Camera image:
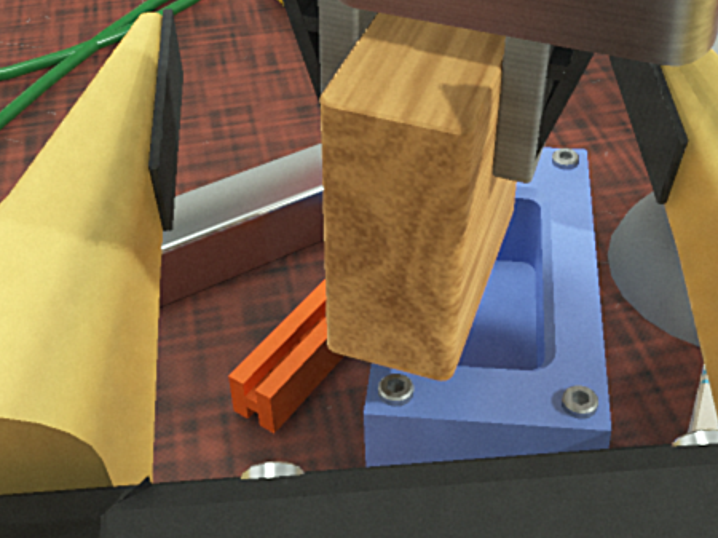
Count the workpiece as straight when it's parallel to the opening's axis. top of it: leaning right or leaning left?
right
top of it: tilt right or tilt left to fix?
left
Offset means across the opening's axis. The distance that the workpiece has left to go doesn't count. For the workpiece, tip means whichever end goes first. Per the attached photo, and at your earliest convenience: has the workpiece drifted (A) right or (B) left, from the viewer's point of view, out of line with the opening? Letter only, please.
B
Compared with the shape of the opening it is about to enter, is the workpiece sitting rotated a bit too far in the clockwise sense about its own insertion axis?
Yes
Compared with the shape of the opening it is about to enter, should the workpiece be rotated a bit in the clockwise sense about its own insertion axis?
No
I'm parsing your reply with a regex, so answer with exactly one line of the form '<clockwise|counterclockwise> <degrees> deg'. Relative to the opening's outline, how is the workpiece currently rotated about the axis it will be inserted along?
clockwise 13 deg
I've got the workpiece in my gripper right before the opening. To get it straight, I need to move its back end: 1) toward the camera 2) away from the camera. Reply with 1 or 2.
2
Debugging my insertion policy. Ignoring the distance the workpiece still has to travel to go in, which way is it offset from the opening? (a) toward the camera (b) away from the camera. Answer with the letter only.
a
